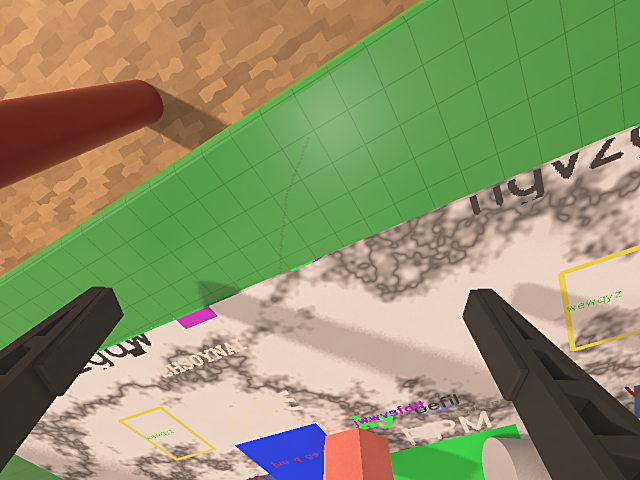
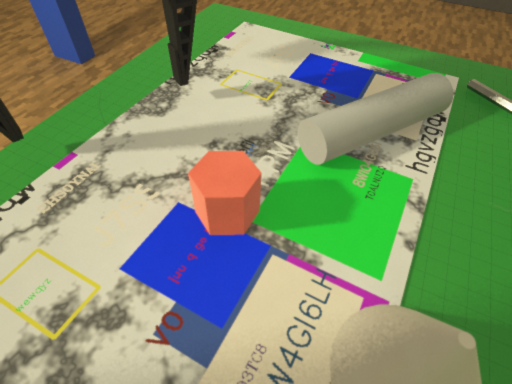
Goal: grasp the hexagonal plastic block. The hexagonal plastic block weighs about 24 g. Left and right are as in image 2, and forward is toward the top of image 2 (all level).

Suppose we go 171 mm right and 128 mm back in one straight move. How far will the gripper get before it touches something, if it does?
About 97 mm
